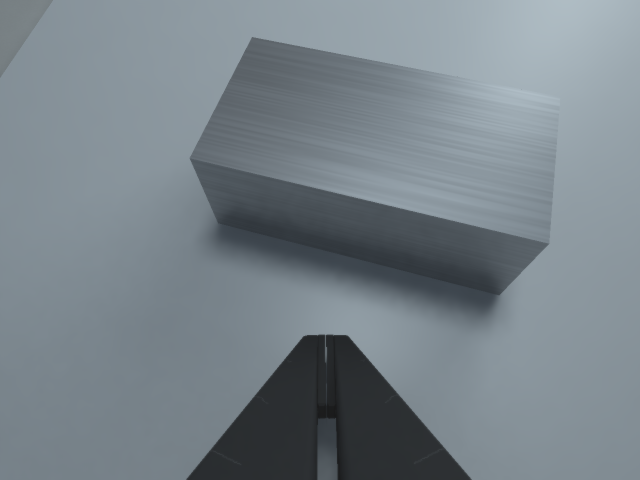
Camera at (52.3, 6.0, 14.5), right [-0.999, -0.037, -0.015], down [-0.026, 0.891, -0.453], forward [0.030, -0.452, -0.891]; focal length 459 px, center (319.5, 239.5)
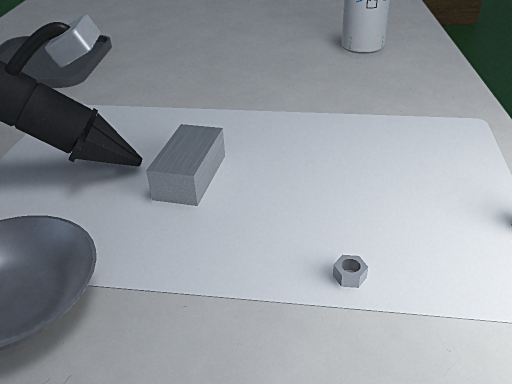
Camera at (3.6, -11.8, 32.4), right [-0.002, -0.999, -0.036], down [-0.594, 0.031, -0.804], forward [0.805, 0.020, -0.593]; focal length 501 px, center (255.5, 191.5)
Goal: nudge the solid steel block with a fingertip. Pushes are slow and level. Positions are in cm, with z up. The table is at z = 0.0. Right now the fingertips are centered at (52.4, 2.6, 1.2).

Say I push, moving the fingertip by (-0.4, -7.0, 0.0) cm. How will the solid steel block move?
It slides, and turns clockwise by about 25° (seen from above).
